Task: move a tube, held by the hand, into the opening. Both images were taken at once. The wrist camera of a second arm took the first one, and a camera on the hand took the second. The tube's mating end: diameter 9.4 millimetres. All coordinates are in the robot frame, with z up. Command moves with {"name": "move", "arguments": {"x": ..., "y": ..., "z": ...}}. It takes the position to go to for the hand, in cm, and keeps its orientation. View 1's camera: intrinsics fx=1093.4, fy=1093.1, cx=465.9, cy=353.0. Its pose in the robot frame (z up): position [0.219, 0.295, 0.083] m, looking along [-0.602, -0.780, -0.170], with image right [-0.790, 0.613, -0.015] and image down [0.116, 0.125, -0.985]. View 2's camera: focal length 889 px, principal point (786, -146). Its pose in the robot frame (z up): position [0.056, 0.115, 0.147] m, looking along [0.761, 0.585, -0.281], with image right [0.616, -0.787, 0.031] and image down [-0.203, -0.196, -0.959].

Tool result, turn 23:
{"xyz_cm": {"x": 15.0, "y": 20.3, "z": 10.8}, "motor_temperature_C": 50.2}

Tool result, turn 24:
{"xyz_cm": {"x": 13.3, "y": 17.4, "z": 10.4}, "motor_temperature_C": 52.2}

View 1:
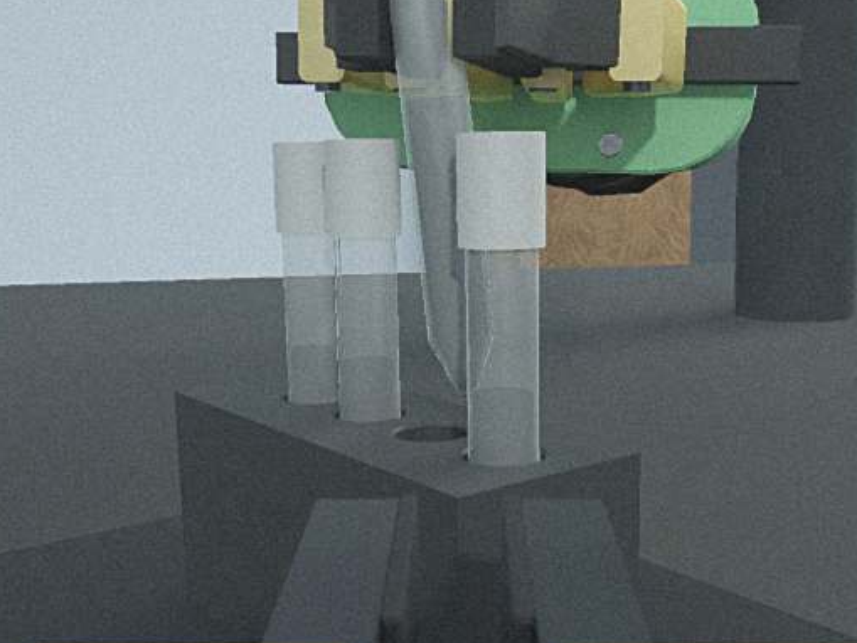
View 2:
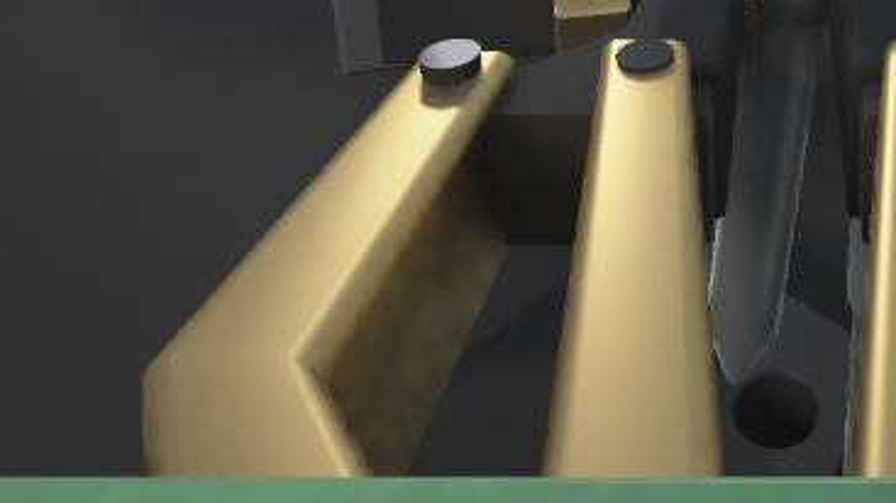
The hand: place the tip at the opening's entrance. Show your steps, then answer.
Now at {"x": 13.3, "y": 17.4, "z": 10.4}
Move by {"x": 0.4, "y": -0.4, "z": -0.5}
x: 13.3 + 0.4 = 13.7
y: 17.4 - 0.4 = 17.0
z: 10.4 - 0.5 = 9.9
Answer: {"name": "move", "arguments": {"x": 13.7, "y": 17.0, "z": 9.9}}
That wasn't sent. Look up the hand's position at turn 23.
{"x": 15.0, "y": 20.3, "z": 10.8}
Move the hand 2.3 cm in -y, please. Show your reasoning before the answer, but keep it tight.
Now at {"x": 13.3, "y": 17.4, "z": 10.4}
Move by {"x": 0.0, "y": -2.3, "z": 0.0}
x: 13.3 + 0.0 = 13.3
y: 17.4 - 2.3 = 15.1
z: 10.4 + 0.0 = 10.4
Answer: {"name": "move", "arguments": {"x": 13.3, "y": 15.1, "z": 10.4}}
